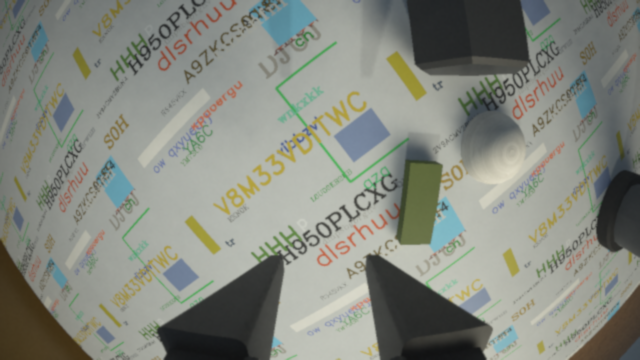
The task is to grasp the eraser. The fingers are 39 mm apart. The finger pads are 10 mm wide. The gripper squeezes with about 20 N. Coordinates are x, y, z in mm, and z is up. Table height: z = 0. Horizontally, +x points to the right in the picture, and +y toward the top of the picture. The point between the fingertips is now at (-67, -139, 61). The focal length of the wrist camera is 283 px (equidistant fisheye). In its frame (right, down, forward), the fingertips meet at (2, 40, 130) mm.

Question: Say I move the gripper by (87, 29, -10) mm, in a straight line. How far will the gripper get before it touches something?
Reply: All the way

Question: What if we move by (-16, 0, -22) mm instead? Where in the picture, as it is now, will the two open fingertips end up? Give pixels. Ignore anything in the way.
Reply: (260, 242) and (330, 242)

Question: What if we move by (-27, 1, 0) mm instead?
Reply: (229, 259) and (308, 262)

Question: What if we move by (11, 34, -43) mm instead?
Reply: (310, 173) and (376, 173)

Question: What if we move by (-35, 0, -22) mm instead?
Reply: (227, 240) and (295, 242)

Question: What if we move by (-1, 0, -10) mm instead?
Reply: (284, 252) and (361, 252)

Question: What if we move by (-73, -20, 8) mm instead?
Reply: (156, 291) and (219, 299)

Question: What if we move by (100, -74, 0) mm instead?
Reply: (446, 351) and (495, 341)
